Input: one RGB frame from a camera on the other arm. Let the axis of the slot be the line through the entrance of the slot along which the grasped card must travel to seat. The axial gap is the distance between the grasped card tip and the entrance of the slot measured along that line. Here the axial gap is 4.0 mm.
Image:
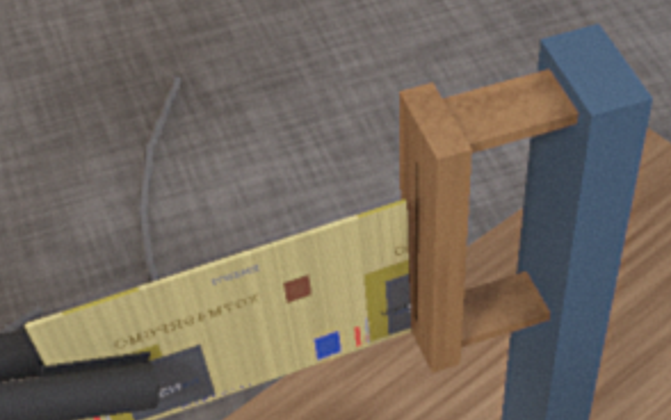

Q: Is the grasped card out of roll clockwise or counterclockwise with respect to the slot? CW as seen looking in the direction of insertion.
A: clockwise

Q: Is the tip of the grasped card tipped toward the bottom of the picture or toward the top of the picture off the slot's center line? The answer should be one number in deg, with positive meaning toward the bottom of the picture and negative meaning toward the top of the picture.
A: -1.9

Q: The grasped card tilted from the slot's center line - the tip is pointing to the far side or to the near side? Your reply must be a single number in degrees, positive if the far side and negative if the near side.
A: -3.0

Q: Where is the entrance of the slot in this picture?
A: (416, 246)

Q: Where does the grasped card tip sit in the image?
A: (408, 270)

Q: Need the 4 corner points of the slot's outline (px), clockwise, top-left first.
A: (415, 159), (419, 166), (417, 321), (414, 315)

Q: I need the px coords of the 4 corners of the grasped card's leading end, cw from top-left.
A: (405, 202), (406, 206), (411, 328), (410, 325)

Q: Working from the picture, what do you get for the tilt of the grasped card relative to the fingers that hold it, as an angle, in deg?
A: 16.0 degrees

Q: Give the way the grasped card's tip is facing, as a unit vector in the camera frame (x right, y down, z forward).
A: [0.94, -0.33, 0.13]

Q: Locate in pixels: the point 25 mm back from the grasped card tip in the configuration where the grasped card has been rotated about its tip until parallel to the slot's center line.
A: (308, 300)

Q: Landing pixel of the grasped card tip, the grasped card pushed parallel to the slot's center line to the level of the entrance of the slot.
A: (424, 265)

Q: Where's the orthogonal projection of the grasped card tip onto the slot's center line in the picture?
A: (401, 251)
